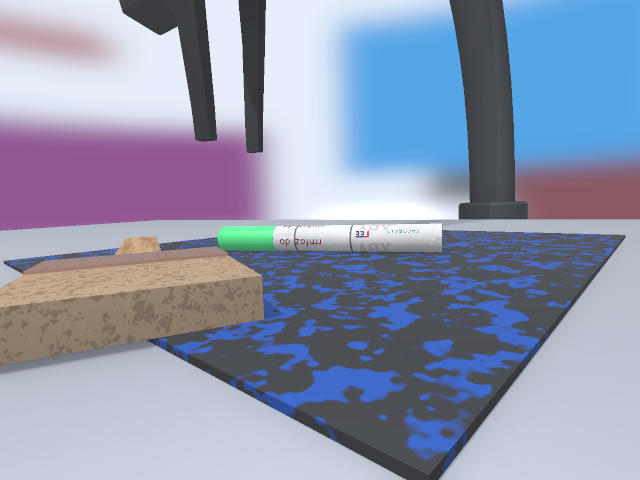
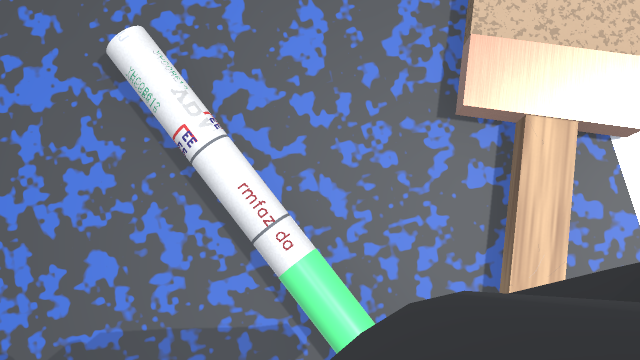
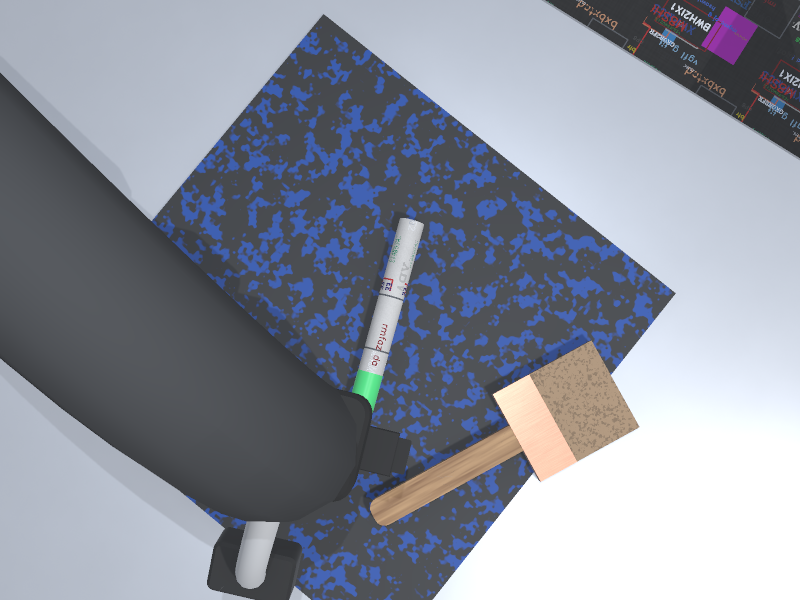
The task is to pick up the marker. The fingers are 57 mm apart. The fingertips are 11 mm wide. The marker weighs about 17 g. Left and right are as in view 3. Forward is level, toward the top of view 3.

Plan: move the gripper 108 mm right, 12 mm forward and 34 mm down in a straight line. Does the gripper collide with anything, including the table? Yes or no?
No
